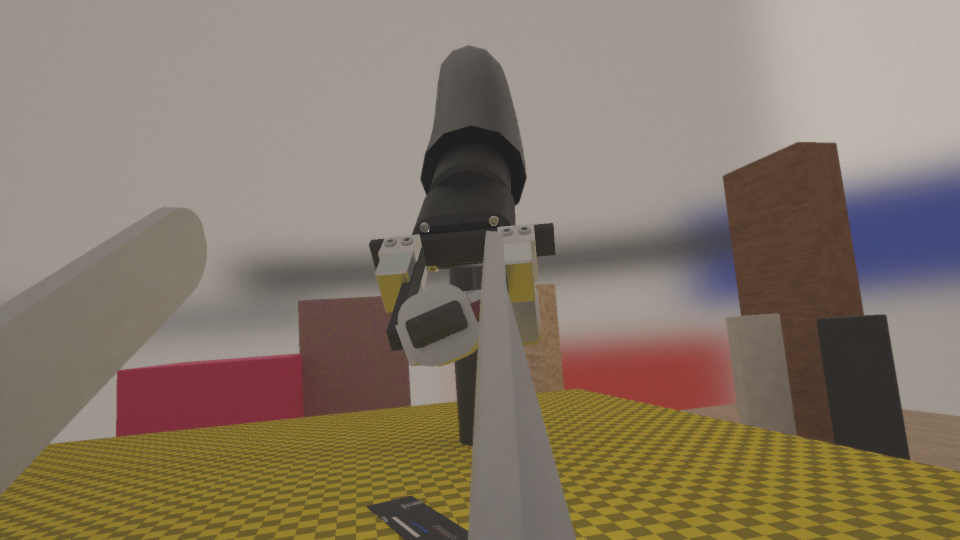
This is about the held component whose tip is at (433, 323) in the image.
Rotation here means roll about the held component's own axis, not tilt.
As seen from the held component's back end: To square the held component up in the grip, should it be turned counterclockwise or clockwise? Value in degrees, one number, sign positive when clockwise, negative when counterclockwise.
-19
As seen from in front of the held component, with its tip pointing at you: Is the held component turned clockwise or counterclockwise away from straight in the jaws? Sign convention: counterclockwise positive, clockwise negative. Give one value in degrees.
19
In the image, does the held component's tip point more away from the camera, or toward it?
toward
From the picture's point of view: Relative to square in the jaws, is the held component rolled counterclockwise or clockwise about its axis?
counterclockwise
